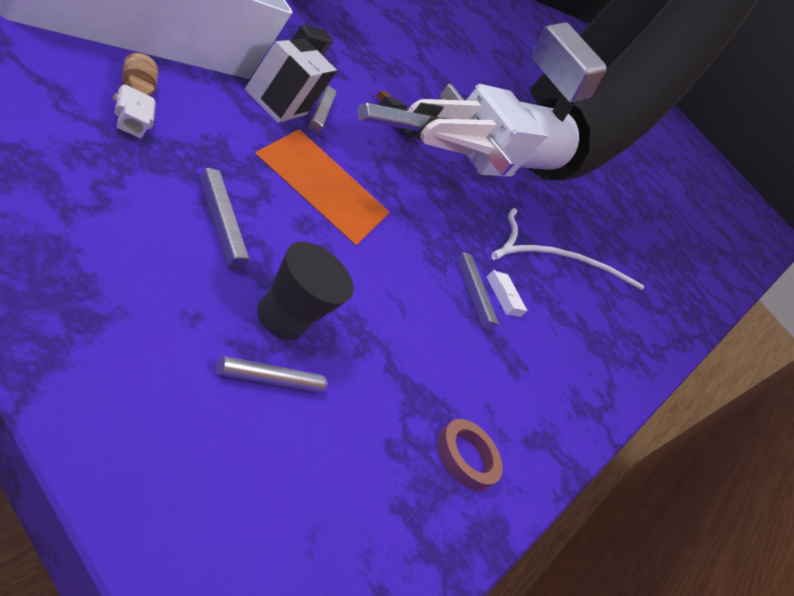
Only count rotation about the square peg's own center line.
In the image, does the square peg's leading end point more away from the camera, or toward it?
Toward
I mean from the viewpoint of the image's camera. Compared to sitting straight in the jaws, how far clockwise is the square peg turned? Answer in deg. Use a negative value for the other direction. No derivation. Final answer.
+31
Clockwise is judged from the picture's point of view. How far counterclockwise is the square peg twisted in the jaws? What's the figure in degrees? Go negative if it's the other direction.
-31
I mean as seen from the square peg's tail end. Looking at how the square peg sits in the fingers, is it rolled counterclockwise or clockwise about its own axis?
Counterclockwise
